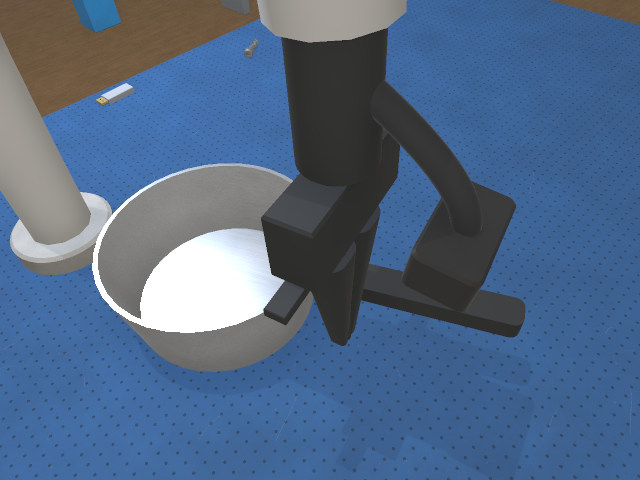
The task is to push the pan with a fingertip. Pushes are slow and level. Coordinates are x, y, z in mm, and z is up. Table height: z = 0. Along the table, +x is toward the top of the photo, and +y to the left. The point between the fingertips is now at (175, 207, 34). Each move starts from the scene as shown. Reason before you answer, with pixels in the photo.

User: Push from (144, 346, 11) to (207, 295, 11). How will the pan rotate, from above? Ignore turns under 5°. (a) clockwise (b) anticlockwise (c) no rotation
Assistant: Center of mass: (229, 274)
Path: (144, 396) to (228, 318)
Looking along the push, its line passes 20 mm right of the center of mass.
Pushing on the right turns it counterclockwise.
Answer: b

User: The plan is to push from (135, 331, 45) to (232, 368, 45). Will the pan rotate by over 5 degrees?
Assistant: Center of mass: (229, 274)
Path: (148, 385) to (130, 268)
Looking along the push, its line passes 70 mm left of the center of mass.
Pushing on the left turns it clockwise.
Answer: Yes.

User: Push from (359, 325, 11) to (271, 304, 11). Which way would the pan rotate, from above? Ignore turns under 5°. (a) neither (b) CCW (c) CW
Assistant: Center of mass: (229, 274)
Path: (217, 188) to (227, 256)
Looking along the push, its line passes 1 mm right of the center of mass.
That leaves almost no lever to turn it.
Answer: a
